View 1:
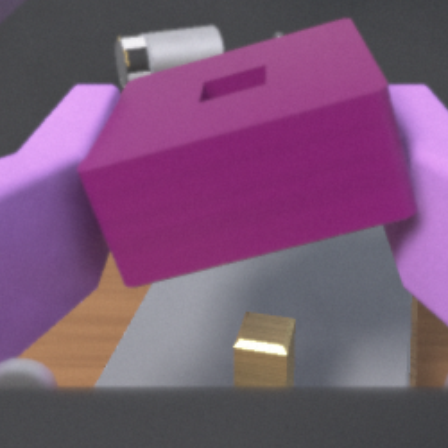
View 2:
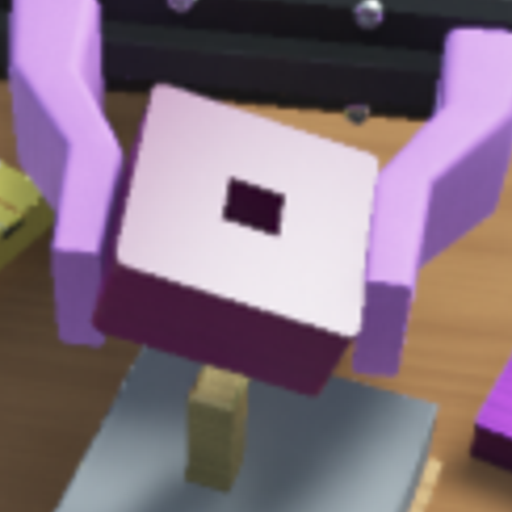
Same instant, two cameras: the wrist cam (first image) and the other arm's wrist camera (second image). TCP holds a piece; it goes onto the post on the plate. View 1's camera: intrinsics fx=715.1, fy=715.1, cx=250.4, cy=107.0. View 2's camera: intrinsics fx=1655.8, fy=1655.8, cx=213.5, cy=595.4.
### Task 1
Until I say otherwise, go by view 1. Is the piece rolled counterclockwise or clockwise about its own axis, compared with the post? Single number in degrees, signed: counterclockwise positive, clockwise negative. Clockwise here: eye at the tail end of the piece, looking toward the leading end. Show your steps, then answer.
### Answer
Across its leading end, its midline runs from (145, 219) to (393, 154)
Matched to the post, that would run from (151, 206) to (395, 166)
So it's rolled about 13° counterclockwise
Answer: 13
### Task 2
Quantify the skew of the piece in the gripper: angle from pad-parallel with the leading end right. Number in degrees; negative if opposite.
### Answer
17
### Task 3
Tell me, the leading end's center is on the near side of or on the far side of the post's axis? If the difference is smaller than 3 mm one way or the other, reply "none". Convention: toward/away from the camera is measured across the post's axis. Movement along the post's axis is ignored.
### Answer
none
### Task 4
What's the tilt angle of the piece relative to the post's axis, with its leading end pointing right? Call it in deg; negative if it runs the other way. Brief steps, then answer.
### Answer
Leading end at (266, 187)
10 mm back along its center line: (248, 128)
If it were straight, that would be at (267, 128)
The difference has a component of 19.0 px left
At about 6.76 px/mm, that's 19.0 / 6.76 = 2.8 mm
Its tail end leans asin(2.8 / 10) = 16° that way, so its leading end points right
Answer: 16
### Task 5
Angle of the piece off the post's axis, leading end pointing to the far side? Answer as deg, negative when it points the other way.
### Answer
-4
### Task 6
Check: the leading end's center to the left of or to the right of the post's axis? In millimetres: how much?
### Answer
Right, 0.1 mm
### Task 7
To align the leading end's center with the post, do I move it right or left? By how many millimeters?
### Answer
Left, 0.1 mm
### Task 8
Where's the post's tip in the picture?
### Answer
(265, 328)
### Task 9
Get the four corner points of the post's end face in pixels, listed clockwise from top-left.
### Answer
(249, 312), (289, 317), (282, 345), (240, 339)
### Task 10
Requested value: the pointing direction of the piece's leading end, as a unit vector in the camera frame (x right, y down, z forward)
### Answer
[0.28, 0.91, 0.31]
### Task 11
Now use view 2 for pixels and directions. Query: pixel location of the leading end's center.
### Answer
(221, 275)
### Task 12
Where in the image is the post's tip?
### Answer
(218, 385)
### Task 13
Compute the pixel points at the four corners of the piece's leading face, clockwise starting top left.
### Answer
(128, 155), (342, 225), (319, 400), (88, 330)
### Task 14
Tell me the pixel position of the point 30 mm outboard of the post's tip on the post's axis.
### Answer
(223, 262)
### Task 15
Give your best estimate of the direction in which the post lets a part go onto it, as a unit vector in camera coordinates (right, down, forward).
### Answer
[-0.02, 0.58, 0.82]
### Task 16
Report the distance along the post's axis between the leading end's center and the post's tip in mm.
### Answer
27.0 mm
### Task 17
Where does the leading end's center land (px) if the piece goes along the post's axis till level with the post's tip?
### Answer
(217, 384)
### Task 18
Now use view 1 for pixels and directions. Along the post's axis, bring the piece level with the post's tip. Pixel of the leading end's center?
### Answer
(266, 328)
